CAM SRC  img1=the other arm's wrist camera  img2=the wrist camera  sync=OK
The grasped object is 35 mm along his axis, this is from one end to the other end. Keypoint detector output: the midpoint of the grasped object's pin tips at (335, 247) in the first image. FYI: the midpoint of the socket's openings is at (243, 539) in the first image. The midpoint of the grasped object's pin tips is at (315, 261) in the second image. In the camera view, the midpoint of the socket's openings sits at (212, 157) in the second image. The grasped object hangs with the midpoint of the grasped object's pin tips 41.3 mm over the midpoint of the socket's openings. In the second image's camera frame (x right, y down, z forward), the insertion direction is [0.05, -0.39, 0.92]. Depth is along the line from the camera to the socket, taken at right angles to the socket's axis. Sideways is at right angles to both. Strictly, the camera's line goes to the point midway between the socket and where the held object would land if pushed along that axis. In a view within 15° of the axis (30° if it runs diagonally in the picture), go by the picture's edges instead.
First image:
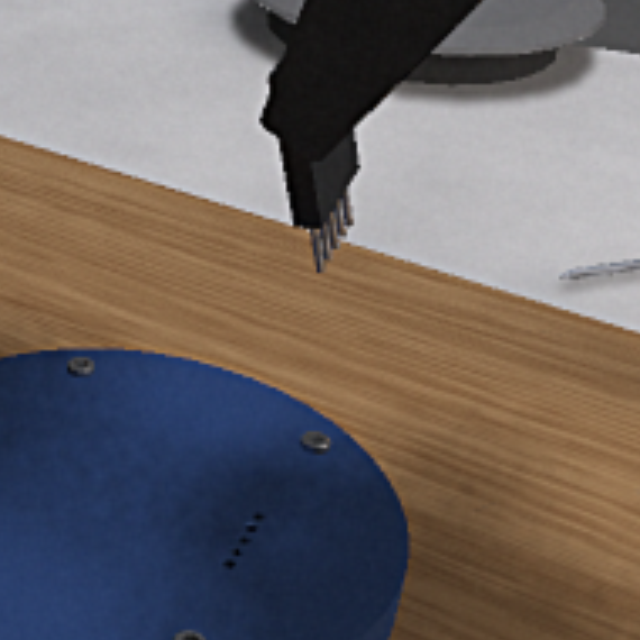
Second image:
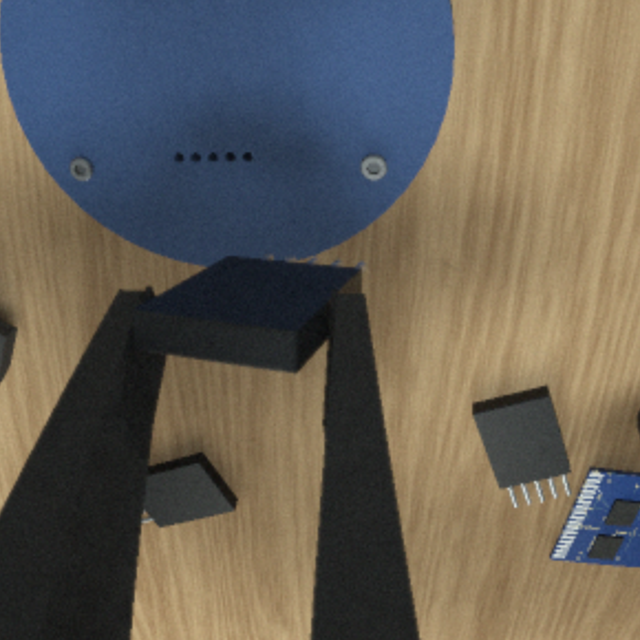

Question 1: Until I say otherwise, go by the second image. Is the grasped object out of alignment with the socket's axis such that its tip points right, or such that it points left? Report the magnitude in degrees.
15 degrees right

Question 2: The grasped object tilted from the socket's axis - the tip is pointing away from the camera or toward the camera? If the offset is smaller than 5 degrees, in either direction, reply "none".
Away

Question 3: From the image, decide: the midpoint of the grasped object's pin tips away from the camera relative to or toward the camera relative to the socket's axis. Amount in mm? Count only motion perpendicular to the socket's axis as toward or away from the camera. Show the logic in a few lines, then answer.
The second image: tip at (315, 261), socket at (212, 157)
The first image: tip at (335, 247), socket at (243, 539)
Let g be the gap along the axis, d the offset away from the second image's camera, and s the offset to the right in the second image
s ≈ 22.8 mm
In the second image it looks 3.3 mm out along the axis: 0.45 g + 0.88 d - 0.15 s = 3.3
In the first image it looks 48.4 mm out along the axis: 0.79 g - 0.43 d + 0.44 s = 48.4
Solving: g = 41.2 mm, d = -13.5 mm
Final answer: 13.5 mm toward

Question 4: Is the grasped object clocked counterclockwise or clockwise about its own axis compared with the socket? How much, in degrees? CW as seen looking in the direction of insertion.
2 degrees clockwise
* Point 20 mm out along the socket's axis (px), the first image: (260, 437)
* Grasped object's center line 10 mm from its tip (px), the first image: (326, 193)
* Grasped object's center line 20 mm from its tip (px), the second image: (264, 300)
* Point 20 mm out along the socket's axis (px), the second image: (182, 199)
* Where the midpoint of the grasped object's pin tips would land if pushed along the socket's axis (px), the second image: (348, 157)
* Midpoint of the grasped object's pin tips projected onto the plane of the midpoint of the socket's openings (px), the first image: (297, 456)

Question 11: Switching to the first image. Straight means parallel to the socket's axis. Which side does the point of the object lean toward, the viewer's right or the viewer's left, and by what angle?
The viewer's right, 16°

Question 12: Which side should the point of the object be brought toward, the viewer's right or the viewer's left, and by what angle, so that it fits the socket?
The viewer's left, 16°
